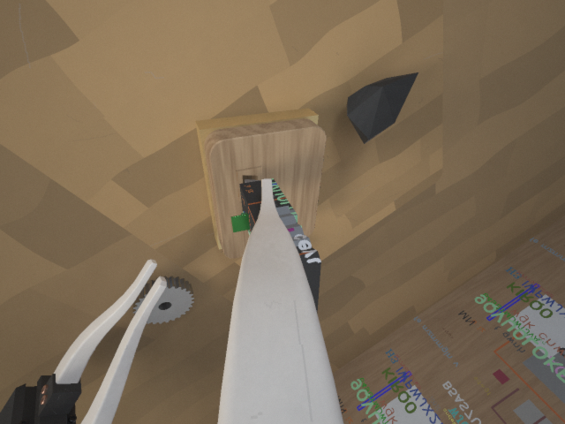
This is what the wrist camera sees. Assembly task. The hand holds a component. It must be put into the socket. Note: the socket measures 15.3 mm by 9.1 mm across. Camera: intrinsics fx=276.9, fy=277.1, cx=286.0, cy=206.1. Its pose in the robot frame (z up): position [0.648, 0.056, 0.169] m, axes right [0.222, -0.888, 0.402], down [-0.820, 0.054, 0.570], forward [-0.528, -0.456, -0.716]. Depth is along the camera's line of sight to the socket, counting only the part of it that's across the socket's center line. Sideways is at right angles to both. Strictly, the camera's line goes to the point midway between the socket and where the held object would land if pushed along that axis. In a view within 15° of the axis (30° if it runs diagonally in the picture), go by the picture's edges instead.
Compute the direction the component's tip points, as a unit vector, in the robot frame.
[-0.08, -0.11, -0.99]
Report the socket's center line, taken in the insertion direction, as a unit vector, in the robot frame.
[0.00, 0.00, -1.00]
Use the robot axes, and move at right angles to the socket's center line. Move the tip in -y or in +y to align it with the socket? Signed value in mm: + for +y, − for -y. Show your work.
Move right ≈ 0.0 mm, along [0.57, -0.82, 0.00]
Move away from the camera ≈ 0.0 mm, along [-0.82, -0.57, 0.00]
y: 0.0 × -0.82 + 0.0 × -0.57 = 0.0 mm
=> 0.0
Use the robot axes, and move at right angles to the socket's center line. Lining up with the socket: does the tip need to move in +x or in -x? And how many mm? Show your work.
Move right ≈ 0.0 mm, along [0.57, -0.82, 0.00]
Move away from the camera ≈ 0.0 mm, along [-0.82, -0.57, 0.00]
x: 0.0 × 0.57 + 0.0 × -0.82 = 0.0 mm
=> 0.0 mm
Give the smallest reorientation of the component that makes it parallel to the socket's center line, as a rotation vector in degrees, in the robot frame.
[6, -5, 0]
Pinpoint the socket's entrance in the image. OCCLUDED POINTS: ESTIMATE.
(250,184)
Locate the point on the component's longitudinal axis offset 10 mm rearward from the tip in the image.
(256,196)
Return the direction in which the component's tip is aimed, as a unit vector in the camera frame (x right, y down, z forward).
[-0.32, -0.50, 0.80]
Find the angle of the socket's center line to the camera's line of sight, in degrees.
36
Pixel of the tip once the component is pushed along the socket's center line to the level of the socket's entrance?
(250,184)
